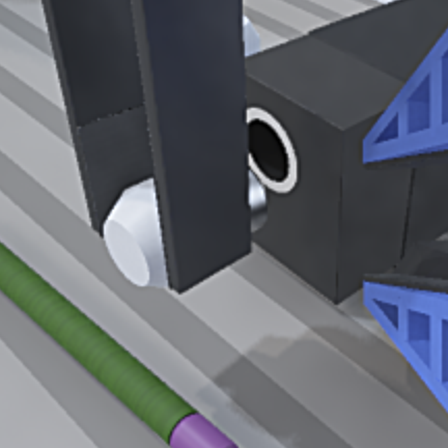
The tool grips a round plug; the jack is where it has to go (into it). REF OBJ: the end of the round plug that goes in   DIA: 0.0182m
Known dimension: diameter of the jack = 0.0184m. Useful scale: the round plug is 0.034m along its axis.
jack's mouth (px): (267, 151)
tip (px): (249, 190)
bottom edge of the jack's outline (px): (282, 182)
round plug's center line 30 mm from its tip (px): (142, 244)
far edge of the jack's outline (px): (252, 159)
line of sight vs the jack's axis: 59°
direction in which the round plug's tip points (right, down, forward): [0.64, -0.44, 0.62]
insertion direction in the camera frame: [0.70, -0.45, 0.56]
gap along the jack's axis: 17.5 mm
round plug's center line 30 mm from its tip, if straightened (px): (138, 246)
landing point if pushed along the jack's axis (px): (304, 162)
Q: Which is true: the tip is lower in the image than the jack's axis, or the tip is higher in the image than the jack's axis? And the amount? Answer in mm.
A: lower, 6.7 mm
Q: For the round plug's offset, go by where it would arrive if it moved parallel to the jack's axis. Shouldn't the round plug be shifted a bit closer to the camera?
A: No
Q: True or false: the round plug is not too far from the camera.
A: True
